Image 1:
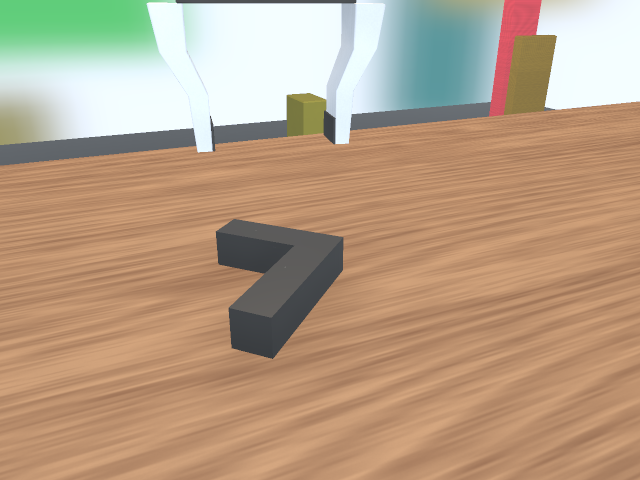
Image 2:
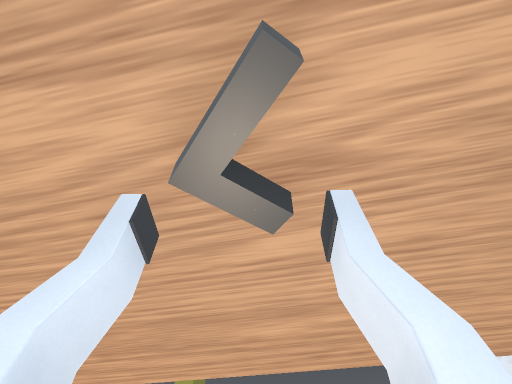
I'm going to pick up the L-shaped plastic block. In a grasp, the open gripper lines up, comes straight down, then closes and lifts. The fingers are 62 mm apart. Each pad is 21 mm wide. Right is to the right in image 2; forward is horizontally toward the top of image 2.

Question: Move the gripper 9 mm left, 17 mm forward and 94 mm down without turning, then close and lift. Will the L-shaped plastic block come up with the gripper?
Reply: No

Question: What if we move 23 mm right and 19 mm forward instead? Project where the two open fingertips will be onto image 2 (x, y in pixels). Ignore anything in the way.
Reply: (209, 172) and (401, 168)

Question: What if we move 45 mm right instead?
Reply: (275, 216) and (448, 213)

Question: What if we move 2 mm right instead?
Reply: (157, 215) and (327, 212)

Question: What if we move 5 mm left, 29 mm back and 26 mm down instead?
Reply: (169, 223) and (294, 221)

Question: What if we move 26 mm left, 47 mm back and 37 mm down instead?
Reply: (142, 231) and (252, 229)

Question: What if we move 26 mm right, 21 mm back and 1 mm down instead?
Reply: (228, 253) and (380, 251)

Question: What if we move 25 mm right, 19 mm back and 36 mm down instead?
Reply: (230, 195) and (355, 192)
